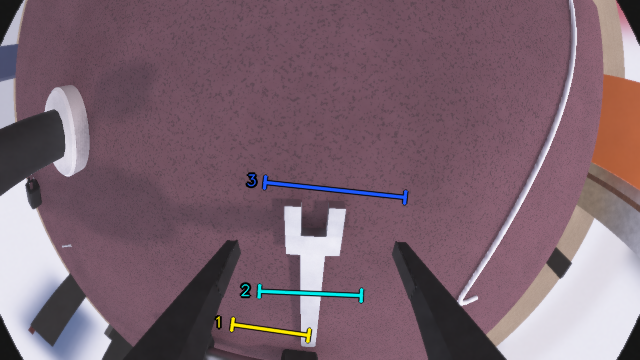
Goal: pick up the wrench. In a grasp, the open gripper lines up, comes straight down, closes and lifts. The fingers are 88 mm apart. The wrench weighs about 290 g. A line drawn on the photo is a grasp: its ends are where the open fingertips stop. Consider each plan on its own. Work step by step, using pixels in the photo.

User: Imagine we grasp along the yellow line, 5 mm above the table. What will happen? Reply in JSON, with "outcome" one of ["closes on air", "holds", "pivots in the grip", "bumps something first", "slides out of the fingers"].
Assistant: Open fingertips: (232, 324) and (308, 335)
Way in: a finger hits the wrench at (309, 337).
Answer: {"outcome": "bumps something first"}

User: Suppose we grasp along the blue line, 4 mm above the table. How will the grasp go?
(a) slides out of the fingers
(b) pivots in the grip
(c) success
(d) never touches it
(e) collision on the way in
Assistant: Open fingertips: (265, 182) and (405, 197)
Way in: clear.
Between the pads: nothing. They close 4 mm to the side of it.
Answer: d
